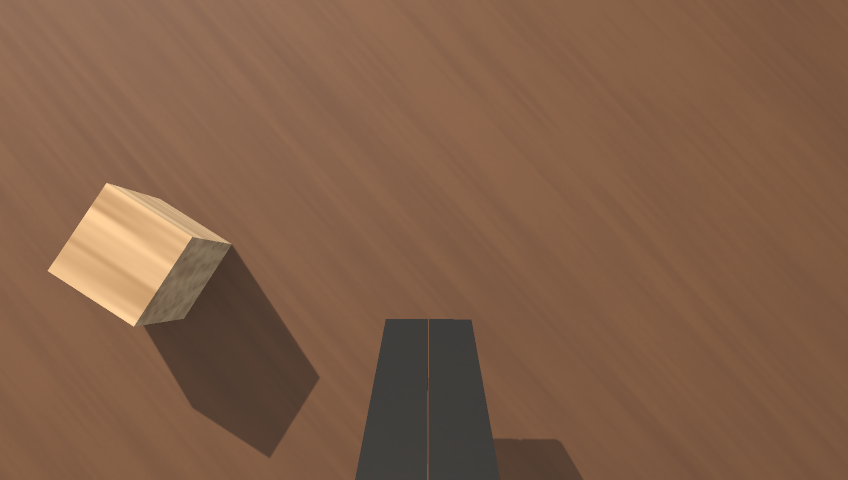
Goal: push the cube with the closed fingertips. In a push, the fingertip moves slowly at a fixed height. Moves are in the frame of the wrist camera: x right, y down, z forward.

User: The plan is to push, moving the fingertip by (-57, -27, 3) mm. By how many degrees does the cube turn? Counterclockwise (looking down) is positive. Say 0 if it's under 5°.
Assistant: 32
